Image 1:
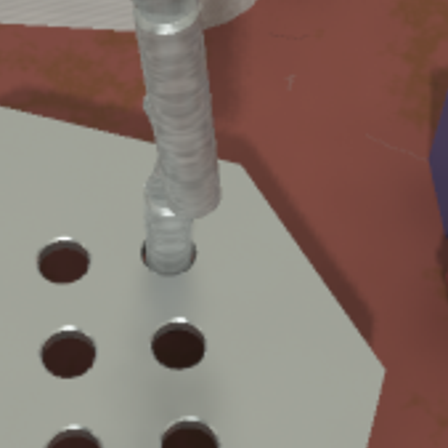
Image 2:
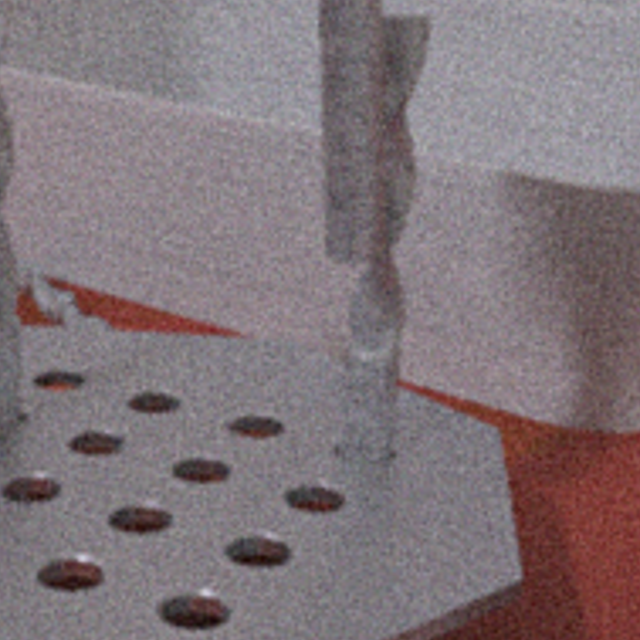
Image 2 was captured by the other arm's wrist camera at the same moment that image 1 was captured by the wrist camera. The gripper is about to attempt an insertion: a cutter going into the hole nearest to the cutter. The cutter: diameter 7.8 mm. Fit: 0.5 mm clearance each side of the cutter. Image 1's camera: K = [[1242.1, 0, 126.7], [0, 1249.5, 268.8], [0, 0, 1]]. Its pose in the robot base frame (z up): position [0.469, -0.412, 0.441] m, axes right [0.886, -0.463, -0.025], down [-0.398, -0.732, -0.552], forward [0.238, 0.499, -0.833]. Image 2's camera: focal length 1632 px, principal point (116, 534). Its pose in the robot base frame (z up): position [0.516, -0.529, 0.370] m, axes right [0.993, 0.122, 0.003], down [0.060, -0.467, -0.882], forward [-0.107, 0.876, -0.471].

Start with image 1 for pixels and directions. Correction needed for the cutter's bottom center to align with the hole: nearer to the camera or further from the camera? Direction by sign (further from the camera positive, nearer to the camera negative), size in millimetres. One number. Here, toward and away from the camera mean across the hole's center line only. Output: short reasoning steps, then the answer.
Image 1: bottom at (193, 199), hole at (178, 343)
Image 2: bottom at (355, 257), hole at (315, 497)
Let g be the gap along the axis, d the offset away from image 1's camera, and s the offset to the right in image 1
s ≈ 1.7 mm
In image 1 it looks 19.9 mm out along the axis: 0.5 g + 0.86 d - 0.01 s = 19.9
In image 2 it looks 31.3 mm out along the axis: 0.89 g + 0.39 d - 0.22 s = 31.3
Solving: g = 34.1 mm, d = 3.3 mm
So: -3.3
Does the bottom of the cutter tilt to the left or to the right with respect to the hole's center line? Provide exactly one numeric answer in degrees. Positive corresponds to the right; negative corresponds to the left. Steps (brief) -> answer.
Bottom at (193, 199)
30 mm back along its center line: (171, 47)
If it were straight, that would be at (199, 46)
The difference has a component of 27.1 px to the left
At about 8.44 px/mm, that's 27.1 / 8.44 = 3.2 mm
Its top leans asin(3.2 / 30) = 6° that way, so its bottom points to the right
So: 6
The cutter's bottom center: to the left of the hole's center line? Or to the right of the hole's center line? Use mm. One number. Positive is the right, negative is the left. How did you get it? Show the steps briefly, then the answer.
Bottom at (193, 199), hole at (178, 343)
Gap along the axis ≈ 33.9 mm
Pushed straight in, it lands at (189, 326)
Its miss has a component of 10.5 px to the right
Scale that way ≈ 6.23 px/mm
Offset = 10.5 / 6.23 = 1.7 mm
So: 1.7
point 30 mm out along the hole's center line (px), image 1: (180, 235)
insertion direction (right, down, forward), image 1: [0.02, 0.55, 0.83]
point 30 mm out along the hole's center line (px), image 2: (329, 290)
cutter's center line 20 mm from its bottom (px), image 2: (352, 99)
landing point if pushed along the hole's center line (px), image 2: (338, 492)
